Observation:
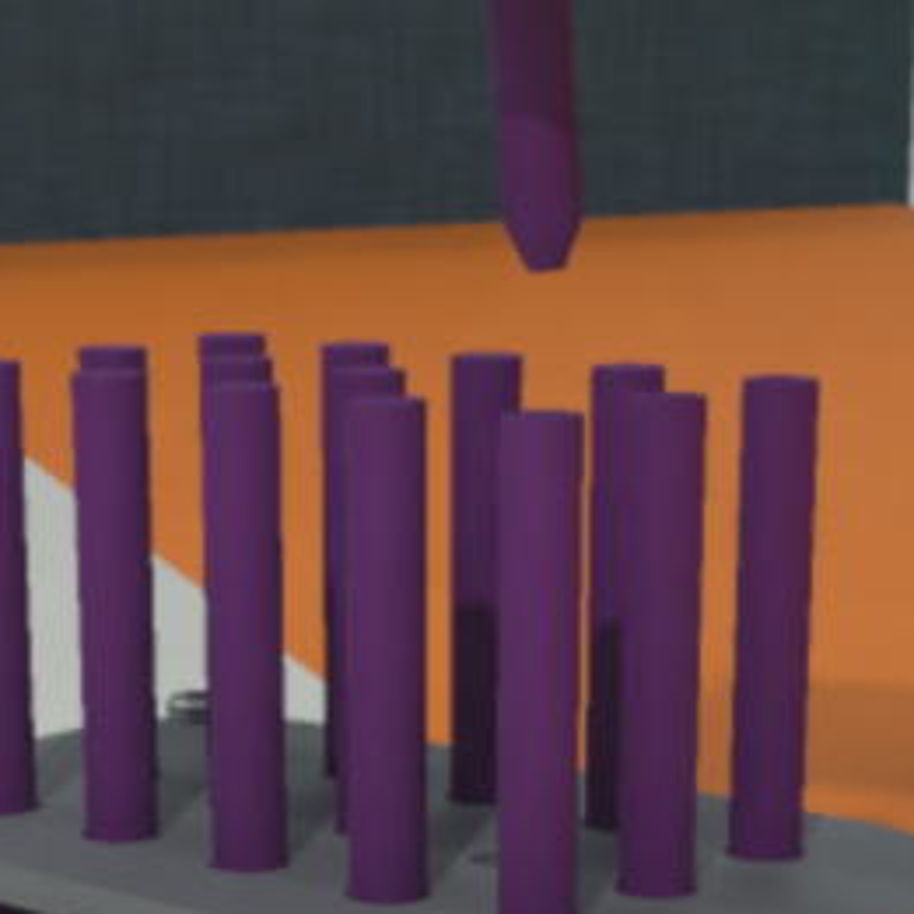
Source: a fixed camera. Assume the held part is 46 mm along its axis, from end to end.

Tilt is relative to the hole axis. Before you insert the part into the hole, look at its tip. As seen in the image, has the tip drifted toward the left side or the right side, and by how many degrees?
The right side, 4.4 degrees

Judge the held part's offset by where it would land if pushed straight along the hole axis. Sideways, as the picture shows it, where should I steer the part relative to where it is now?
Further left

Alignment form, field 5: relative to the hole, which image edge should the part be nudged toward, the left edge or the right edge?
Left edge

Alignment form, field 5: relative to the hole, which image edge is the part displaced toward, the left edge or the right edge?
Right edge
